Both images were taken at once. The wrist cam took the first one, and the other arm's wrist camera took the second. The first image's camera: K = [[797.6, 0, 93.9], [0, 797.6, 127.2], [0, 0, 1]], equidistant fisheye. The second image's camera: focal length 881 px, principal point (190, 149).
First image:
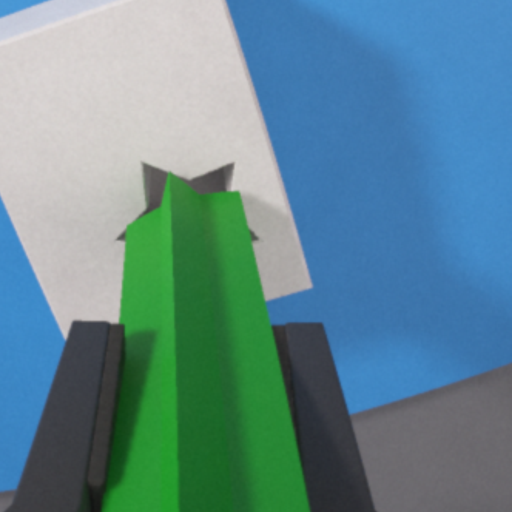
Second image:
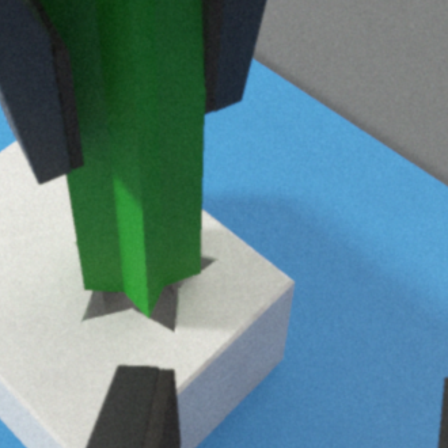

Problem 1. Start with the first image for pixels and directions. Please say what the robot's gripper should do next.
Twist the gripped peg 18 degrees counterclockwise, as seen from its tail end. Then push it straight in.
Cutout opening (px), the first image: (188, 220)
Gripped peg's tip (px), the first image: (188, 224)
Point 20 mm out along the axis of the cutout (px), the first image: (190, 289)
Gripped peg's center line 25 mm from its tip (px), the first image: (195, 315)
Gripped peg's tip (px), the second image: (140, 266)
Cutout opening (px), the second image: (140, 271)
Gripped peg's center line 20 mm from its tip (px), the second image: (134, 183)
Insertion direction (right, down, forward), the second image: [0.01, 0.63, 0.77]
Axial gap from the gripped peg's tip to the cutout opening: 1.4 mm
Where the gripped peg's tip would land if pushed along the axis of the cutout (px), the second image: (140, 271)
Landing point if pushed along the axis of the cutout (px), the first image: (188, 220)
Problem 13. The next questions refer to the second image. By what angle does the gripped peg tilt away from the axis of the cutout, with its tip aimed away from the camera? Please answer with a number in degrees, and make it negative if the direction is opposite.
-1
